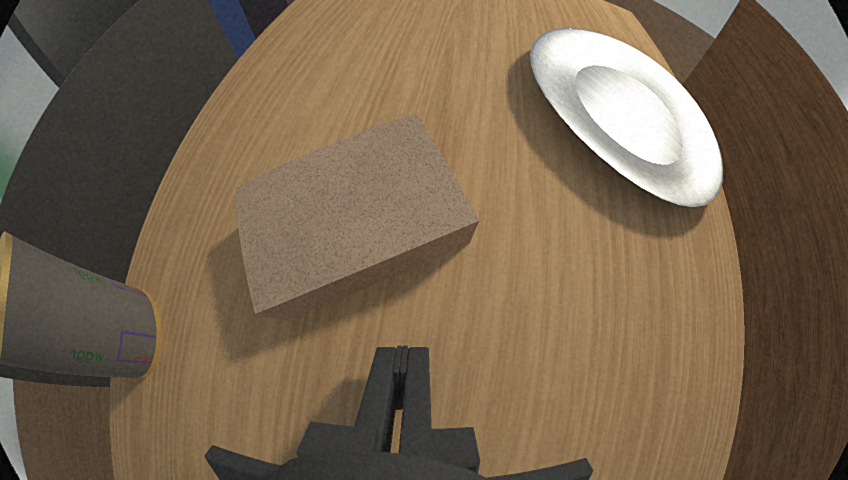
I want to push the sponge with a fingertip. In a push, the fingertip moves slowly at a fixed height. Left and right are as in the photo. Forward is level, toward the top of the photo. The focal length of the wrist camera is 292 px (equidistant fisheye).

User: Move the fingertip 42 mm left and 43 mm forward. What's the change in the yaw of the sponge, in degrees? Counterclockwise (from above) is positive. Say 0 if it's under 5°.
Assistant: -20
